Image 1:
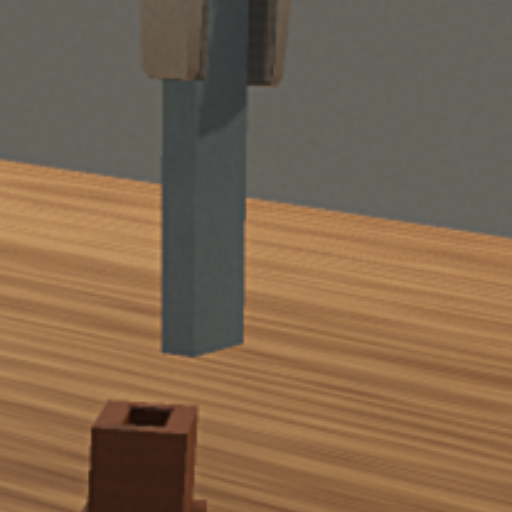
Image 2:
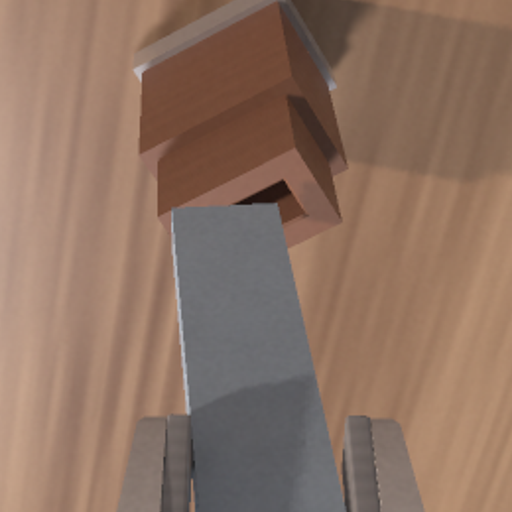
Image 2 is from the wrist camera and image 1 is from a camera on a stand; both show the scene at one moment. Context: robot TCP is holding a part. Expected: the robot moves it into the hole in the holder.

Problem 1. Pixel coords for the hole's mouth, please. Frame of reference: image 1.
(146, 416)
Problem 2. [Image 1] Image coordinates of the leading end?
(202, 348)
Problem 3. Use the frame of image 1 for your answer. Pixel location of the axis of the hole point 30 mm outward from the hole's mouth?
(157, 208)
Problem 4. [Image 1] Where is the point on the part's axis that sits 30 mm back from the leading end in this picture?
(204, 138)
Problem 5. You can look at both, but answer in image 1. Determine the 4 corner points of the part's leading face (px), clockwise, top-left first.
(160, 353), (211, 339), (243, 343), (193, 357)
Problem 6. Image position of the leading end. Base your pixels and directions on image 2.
(224, 224)
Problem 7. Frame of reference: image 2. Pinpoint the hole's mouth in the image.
(250, 219)
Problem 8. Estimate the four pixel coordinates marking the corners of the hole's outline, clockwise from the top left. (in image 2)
(194, 225), (283, 180), (305, 214), (217, 257)
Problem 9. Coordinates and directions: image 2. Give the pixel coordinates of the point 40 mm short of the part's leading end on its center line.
(262, 470)
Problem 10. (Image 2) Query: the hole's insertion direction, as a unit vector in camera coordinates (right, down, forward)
[-0.05, -0.47, 0.88]
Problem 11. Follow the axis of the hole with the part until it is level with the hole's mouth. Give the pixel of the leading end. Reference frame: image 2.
(221, 179)
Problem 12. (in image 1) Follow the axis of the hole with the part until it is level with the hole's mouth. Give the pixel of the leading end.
(198, 419)
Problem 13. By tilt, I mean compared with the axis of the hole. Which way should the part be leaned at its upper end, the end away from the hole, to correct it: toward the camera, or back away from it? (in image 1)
Back away from it
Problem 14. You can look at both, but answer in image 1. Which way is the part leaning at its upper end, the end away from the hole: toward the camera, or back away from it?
Toward the camera
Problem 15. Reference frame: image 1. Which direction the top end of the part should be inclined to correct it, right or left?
It should be inclined to the right.
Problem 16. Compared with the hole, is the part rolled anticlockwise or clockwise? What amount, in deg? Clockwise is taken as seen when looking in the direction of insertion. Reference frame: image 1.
clockwise, 30°
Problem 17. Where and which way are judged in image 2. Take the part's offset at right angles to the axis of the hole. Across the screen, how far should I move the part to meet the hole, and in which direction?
3.3 mm to the right
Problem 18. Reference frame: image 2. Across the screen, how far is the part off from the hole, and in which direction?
3.3 mm to the left
